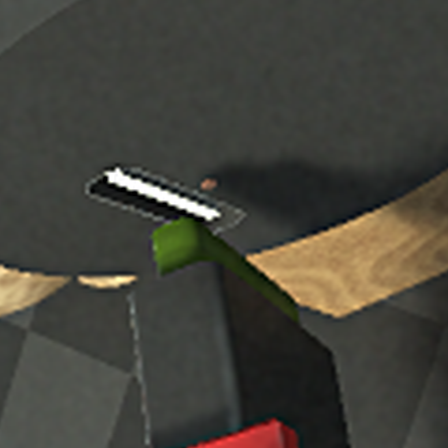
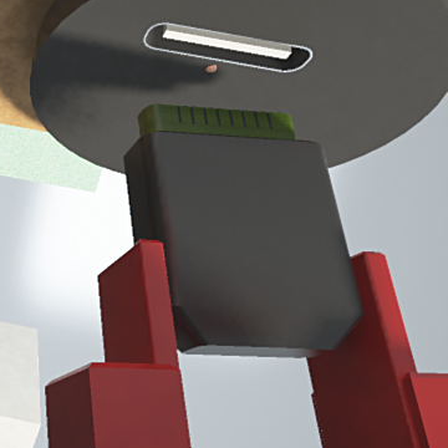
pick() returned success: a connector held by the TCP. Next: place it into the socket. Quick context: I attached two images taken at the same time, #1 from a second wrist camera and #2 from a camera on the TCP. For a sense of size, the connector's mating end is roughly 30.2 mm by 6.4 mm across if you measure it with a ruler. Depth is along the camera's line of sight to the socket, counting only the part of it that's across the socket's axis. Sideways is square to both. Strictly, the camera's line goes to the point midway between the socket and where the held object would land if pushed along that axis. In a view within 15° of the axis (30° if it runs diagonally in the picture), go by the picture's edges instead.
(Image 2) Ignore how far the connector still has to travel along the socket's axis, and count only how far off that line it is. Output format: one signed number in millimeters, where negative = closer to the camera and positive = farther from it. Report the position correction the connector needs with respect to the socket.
-5.5
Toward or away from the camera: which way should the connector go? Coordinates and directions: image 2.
Toward the camera
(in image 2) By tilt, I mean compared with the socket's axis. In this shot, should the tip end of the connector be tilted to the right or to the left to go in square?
It should be tilted to the right.
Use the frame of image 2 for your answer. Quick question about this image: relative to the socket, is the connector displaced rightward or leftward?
It's displaced leftward.
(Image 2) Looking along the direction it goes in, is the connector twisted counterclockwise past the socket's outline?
No.
